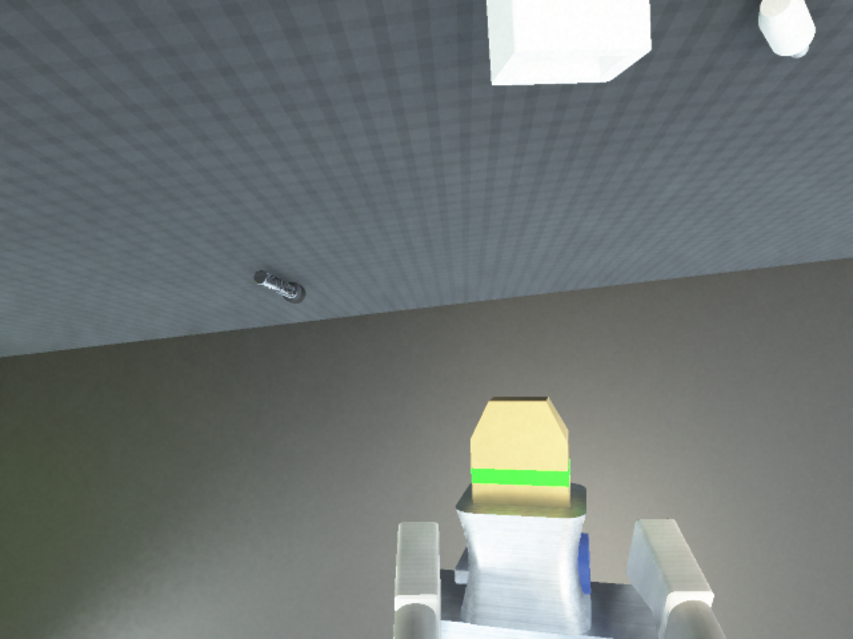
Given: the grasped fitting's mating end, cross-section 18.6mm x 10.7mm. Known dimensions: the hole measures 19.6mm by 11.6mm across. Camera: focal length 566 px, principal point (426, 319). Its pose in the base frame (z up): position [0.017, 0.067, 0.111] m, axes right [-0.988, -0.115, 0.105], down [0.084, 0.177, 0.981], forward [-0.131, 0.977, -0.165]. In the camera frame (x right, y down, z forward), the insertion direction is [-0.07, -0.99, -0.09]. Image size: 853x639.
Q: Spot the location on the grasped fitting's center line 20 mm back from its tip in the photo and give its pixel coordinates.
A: (522, 497)
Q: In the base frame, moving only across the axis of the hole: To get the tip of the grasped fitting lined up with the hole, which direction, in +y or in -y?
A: +y
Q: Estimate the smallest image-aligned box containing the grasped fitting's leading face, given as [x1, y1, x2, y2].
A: [488, 396, 548, 401]
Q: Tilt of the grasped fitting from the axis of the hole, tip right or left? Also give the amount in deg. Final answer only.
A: 1° right
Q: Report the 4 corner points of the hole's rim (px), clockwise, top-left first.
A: (528, 57), (627, 55), (600, 76), (510, 79)
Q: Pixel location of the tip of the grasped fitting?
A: (518, 399)
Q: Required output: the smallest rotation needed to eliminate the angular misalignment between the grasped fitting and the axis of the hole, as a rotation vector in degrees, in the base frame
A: [-4, -2, 1]
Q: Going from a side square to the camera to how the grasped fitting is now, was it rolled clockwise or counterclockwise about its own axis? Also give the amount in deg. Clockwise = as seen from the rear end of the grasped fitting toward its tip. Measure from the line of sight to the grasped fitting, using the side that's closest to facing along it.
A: 7° counterclockwise
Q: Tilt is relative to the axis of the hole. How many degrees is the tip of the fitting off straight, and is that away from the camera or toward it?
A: 5°, away from the camera
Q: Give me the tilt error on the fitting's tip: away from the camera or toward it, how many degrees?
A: Away from the camera, 5°
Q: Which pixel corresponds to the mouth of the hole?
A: (566, 67)
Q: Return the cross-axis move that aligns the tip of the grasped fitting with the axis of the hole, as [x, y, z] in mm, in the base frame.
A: [-14.5, 1.7, -0.4]
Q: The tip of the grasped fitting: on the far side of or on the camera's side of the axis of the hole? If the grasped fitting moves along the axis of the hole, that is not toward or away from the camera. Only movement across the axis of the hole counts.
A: Camera's side
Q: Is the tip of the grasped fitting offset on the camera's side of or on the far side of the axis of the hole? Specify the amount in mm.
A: 6.5 mm to the camera's side
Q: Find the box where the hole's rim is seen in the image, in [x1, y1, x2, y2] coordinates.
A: [510, 55, 627, 79]
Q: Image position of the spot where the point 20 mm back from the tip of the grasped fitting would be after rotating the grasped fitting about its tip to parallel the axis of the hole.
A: (524, 494)
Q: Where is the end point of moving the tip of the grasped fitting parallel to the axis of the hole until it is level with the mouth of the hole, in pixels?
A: (498, 66)
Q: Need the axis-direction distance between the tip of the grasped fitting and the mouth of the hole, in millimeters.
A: 65.6
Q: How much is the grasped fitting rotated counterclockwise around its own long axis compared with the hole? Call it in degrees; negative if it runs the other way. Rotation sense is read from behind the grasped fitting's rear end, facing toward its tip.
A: +23
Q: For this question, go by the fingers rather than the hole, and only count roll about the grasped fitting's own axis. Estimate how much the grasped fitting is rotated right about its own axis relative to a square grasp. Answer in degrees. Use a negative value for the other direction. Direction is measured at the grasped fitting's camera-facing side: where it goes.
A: -15
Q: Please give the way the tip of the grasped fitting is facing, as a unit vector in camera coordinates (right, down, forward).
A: [-0.04, -1.00, 0.00]
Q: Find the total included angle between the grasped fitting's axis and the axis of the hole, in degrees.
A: 5
